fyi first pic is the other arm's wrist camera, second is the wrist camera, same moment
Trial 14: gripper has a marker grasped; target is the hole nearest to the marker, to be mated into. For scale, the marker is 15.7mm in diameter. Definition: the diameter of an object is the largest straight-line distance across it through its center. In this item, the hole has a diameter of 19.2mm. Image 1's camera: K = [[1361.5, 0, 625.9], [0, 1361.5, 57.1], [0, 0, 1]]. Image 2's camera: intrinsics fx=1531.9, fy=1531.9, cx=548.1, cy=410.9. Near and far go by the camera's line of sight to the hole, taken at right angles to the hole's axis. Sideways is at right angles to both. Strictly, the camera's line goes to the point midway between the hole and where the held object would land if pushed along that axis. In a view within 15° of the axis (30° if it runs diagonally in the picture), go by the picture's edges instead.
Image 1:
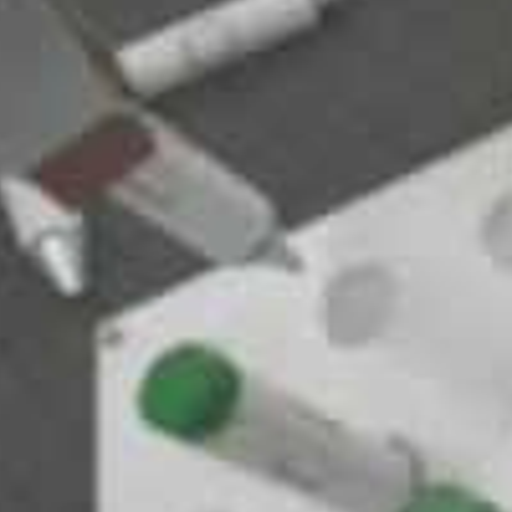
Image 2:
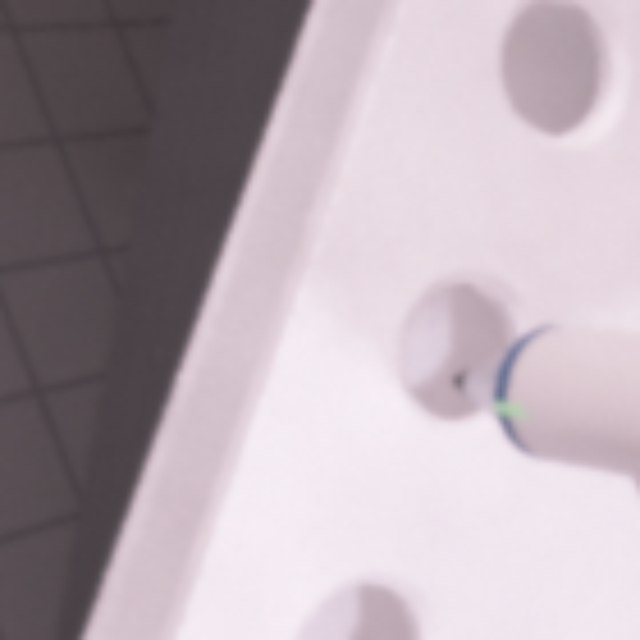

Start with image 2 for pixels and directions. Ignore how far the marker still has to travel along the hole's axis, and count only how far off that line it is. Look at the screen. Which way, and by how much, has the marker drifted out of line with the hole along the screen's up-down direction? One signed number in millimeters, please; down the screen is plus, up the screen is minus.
+4 mm

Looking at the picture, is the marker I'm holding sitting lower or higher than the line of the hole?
lower

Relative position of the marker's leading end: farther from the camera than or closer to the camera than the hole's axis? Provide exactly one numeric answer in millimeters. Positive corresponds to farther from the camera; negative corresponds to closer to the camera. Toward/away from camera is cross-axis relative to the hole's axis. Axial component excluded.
-9

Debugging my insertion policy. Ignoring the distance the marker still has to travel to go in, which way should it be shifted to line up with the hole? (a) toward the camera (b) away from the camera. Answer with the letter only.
b
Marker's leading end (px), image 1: (301, 270)
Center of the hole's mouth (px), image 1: (354, 307)
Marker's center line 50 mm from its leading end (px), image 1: (152, 170)
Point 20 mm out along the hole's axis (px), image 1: (303, 273)
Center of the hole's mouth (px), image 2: (469, 354)
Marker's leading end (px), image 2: (458, 380)
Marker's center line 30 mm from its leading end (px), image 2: (604, 400)
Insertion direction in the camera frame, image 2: [-0.59, -0.09, 0.80]
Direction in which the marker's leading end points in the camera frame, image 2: [-0.59, -0.09, 0.80]
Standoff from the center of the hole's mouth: 11 mm
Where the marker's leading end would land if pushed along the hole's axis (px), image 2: (412, 374)
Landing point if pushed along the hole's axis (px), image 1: (329, 289)

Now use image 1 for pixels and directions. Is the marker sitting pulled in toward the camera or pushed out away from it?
Pushed out away from the camera, 9 mm.

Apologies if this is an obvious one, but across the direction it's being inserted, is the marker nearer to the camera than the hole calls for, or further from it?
further
